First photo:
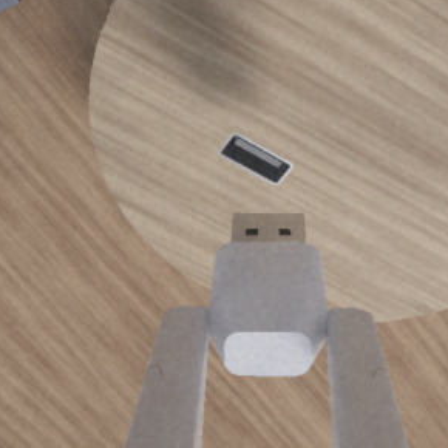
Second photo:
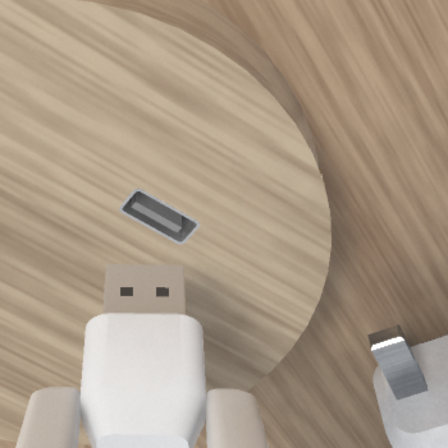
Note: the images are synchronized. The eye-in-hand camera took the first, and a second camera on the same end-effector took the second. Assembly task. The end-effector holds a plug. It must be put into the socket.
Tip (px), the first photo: [268, 223]
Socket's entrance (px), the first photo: [255, 159]
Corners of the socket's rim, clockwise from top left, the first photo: [234, 133], [291, 165], [276, 183], [219, 152]
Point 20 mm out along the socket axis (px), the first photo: [254, 232]
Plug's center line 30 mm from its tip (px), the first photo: [267, 351]
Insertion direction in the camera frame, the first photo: [0.00, -0.44, 0.90]
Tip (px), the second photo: [144, 273]
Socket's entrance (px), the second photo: [159, 216]
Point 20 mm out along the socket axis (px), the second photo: [159, 297]
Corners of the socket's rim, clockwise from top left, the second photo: [137, 189], [198, 224], [181, 243], [120, 209]
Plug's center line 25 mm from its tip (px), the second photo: [142, 414]
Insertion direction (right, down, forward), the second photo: [0.02, -0.47, 0.88]
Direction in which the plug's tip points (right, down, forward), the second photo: [0.01, -0.56, 0.83]
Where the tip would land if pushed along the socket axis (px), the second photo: [146, 210]
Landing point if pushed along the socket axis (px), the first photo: [267, 165]

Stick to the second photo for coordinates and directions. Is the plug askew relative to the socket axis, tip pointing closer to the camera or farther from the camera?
Closer

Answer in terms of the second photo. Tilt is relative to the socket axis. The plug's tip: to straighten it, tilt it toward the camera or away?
Away, by 6°.

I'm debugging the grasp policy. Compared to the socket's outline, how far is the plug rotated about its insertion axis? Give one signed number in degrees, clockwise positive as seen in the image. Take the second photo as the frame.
-34°

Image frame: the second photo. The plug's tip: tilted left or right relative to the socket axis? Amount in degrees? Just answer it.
Left, 1°

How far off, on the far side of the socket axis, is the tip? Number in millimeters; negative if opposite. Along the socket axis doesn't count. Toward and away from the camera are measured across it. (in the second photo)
-1.3

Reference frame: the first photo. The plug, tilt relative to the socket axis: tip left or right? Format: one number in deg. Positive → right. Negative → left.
0

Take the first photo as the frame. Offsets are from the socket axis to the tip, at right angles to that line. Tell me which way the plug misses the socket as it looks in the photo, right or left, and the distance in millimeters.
Right, 2.2 millimeters

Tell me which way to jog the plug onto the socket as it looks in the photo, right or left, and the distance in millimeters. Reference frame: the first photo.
Left, 2.2 millimeters
